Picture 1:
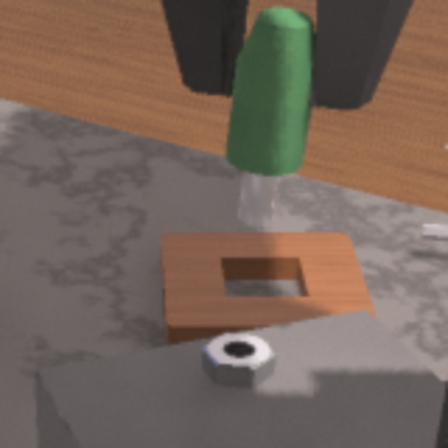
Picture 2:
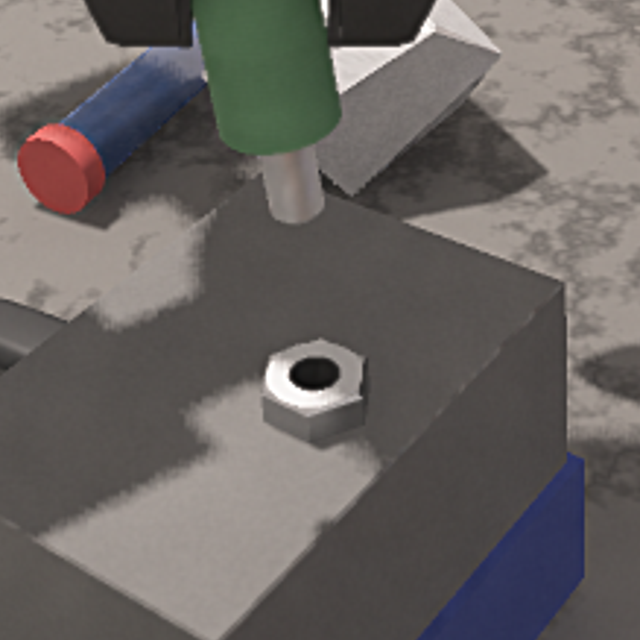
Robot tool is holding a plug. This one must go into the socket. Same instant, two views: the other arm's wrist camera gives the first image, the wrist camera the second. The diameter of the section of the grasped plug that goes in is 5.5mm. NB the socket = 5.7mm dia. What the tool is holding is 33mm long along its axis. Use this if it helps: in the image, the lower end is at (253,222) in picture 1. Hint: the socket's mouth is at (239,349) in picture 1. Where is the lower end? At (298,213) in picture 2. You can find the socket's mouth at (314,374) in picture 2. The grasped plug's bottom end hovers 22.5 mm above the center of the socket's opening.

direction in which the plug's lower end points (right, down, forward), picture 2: [0.18, 0.87, 0.46]
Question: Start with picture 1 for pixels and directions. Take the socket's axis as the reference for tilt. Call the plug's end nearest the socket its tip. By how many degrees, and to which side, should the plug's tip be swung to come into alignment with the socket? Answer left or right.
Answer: 4 degrees, right
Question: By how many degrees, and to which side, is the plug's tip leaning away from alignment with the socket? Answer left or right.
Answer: 4 degrees, left
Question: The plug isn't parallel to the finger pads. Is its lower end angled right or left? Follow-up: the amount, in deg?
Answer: 10 degrees left
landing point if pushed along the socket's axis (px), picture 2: (314,387)
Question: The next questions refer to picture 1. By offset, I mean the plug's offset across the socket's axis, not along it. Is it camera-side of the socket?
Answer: No.
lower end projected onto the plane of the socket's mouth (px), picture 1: (245,344)
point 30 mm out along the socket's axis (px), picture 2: (292,138)
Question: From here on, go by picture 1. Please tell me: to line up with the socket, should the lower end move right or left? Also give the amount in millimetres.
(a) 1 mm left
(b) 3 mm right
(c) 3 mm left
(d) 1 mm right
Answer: a
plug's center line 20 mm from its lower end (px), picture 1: (272,102)
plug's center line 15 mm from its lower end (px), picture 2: (273,85)
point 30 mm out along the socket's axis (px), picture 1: (250,182)
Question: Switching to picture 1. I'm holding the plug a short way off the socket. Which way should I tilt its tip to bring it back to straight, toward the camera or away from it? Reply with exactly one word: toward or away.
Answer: toward
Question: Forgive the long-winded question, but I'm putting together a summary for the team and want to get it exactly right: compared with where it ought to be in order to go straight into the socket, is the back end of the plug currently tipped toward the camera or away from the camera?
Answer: Toward
